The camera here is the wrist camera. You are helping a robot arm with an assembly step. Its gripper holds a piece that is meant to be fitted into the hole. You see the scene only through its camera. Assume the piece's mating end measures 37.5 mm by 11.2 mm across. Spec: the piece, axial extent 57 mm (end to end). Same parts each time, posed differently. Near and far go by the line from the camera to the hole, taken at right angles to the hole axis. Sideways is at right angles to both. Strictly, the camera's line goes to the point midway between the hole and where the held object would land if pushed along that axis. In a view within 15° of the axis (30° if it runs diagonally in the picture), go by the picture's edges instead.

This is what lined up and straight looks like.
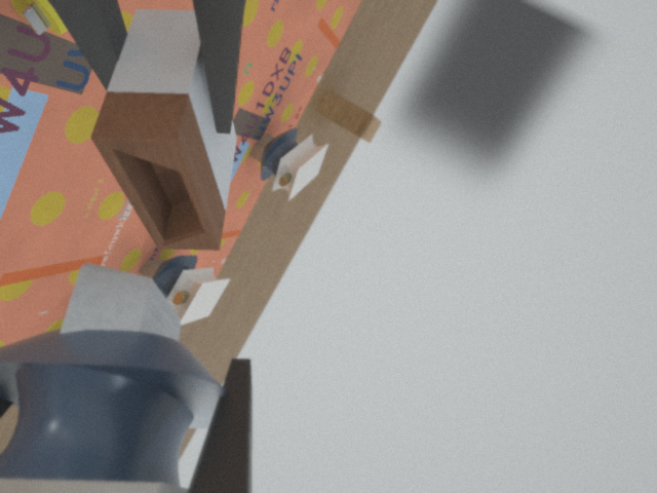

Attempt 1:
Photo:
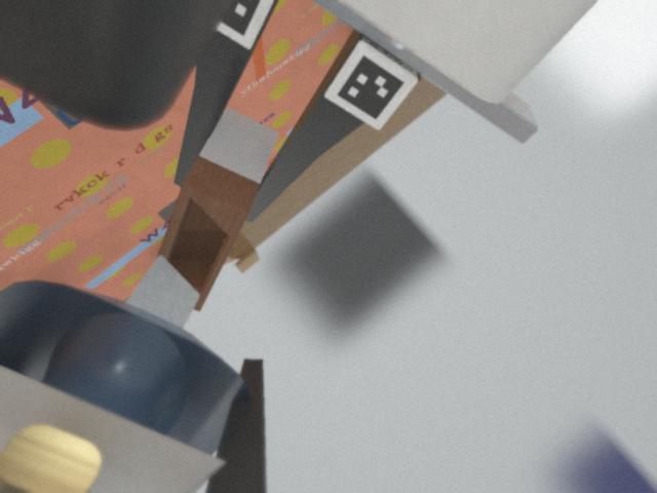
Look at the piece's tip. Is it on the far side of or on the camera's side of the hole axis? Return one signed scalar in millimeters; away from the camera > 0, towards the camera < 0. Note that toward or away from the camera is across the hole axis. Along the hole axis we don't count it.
-9.3

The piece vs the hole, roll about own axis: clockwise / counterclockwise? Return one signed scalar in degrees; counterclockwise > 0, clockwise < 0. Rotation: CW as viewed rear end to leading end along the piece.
-1.3

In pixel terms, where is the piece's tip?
(164, 311)

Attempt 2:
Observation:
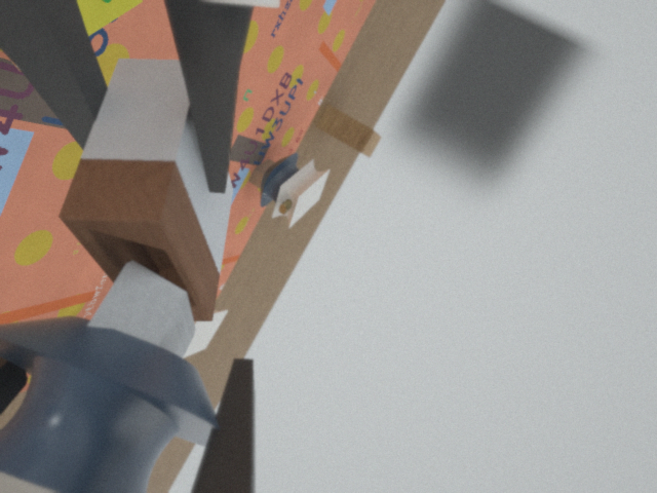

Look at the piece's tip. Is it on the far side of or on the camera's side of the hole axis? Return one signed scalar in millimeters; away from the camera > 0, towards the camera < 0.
+3.2

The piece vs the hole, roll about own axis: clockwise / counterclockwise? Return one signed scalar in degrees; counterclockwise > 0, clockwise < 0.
-9.0

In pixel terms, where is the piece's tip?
(169, 303)

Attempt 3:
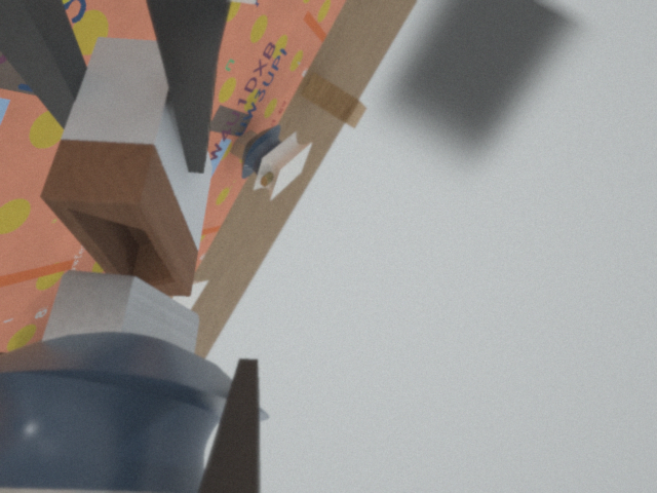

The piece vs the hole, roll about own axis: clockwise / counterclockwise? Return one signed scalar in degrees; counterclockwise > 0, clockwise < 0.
+21.6

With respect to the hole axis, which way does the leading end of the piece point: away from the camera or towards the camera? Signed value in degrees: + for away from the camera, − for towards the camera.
-0.2

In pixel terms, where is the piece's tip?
(149, 299)

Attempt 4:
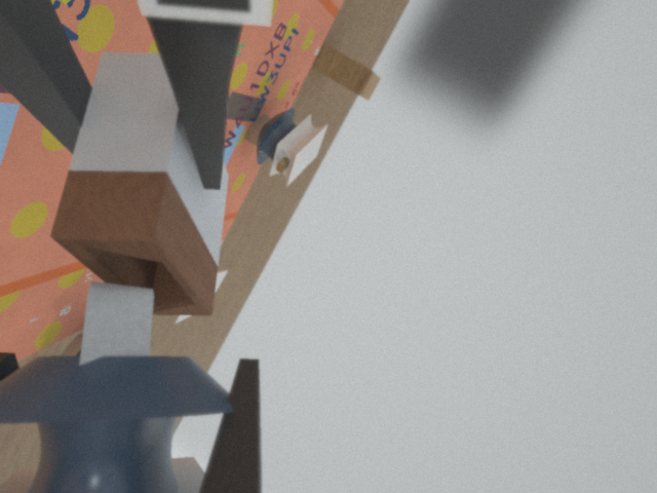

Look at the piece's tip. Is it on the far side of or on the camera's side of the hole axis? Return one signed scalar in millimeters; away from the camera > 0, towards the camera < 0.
+1.8

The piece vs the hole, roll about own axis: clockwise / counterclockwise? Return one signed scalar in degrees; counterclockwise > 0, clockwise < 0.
-21.2

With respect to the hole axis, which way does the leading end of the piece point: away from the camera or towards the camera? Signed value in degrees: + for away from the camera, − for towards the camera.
-9.0

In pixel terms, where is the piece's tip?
(124, 296)

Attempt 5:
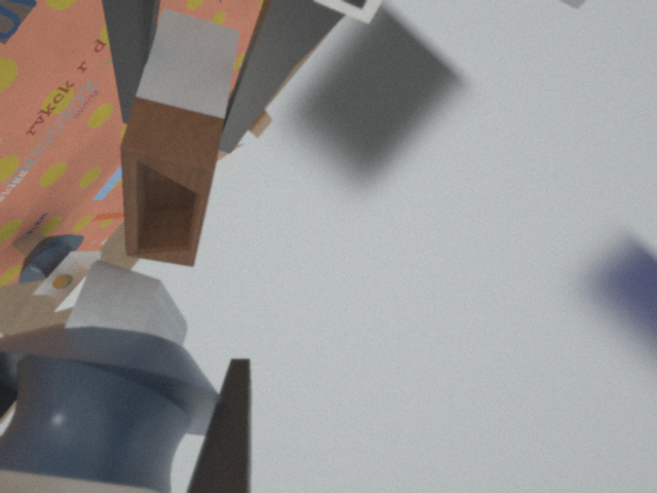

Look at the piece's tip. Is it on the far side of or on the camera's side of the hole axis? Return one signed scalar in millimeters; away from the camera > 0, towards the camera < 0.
+3.6

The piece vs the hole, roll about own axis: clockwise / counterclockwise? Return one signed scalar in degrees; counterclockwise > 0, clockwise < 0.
+18.4

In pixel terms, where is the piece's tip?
(152, 300)
